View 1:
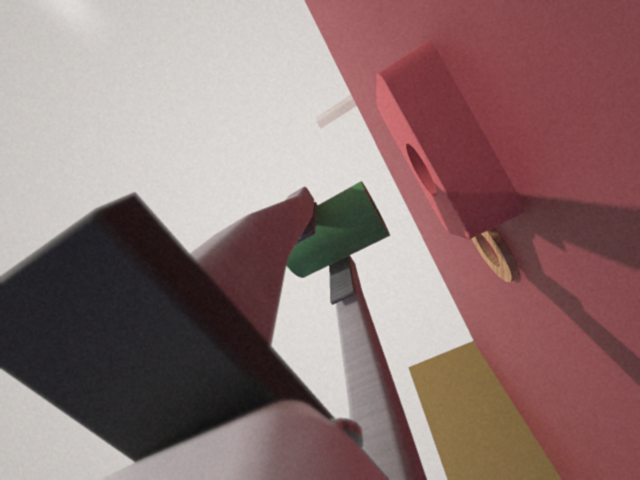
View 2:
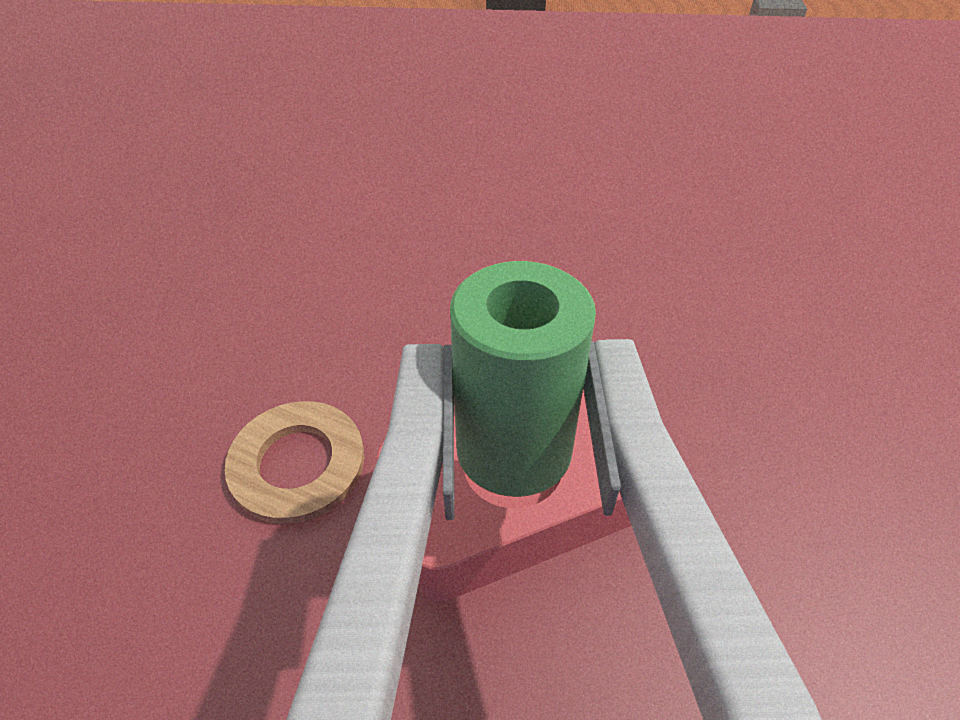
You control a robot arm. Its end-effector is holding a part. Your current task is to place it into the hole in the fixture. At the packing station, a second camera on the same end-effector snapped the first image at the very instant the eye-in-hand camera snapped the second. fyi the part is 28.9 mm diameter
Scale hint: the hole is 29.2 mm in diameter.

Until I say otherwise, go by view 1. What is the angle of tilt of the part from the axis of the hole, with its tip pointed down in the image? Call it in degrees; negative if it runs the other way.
1
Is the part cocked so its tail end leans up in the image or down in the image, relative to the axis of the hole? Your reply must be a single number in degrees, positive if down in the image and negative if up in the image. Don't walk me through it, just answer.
-1
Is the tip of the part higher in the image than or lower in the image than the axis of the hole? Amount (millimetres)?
5.4 mm lower
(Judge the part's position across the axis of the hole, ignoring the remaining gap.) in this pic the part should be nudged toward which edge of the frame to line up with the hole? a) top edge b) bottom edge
a
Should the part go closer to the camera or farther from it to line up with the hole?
Farther
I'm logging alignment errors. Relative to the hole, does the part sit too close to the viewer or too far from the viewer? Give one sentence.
It sits too close to the viewer.
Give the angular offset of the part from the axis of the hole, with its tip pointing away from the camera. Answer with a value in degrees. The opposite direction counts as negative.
-3
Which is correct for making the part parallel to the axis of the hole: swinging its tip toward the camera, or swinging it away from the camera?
Away
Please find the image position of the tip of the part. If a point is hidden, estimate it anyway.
(375, 208)
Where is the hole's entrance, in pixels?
(420, 170)
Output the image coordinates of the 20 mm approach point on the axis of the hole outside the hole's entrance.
(383, 191)
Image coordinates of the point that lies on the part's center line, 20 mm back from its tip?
(338, 227)
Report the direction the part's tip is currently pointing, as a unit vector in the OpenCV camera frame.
[0.86, -0.45, -0.25]
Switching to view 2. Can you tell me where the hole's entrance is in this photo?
(513, 463)
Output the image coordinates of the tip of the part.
(514, 446)
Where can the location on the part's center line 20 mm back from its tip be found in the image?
(517, 394)
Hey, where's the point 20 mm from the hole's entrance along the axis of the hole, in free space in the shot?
(515, 423)
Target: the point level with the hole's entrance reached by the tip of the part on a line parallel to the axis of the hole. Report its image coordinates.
(510, 499)
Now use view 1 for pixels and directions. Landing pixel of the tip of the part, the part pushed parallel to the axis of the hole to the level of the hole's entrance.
(430, 178)
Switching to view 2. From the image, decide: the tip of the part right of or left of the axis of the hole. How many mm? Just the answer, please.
0.0 mm
